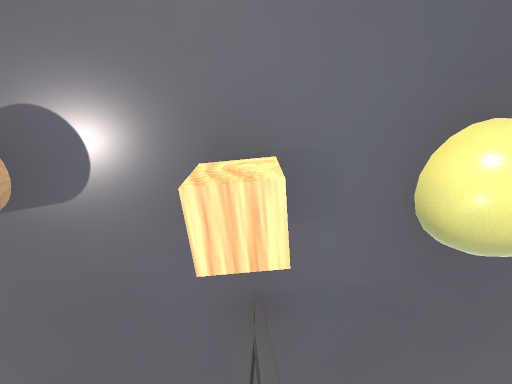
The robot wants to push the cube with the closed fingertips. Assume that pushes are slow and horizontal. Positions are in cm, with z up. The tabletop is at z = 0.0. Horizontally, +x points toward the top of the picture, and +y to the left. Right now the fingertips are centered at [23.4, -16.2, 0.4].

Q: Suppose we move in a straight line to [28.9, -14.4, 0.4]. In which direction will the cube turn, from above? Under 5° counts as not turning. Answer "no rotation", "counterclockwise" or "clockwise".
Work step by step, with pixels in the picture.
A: The push goes from [254, 312] to [217, 224].
In the picture, it goes mostly up.
The center of mass is at [240, 210]. Projected to the push's height, it's at [241, 199].
The push's line passes left of the center of mass.
Pushing up, left of the center of mass, turns it clockwise.
Answer: clockwise
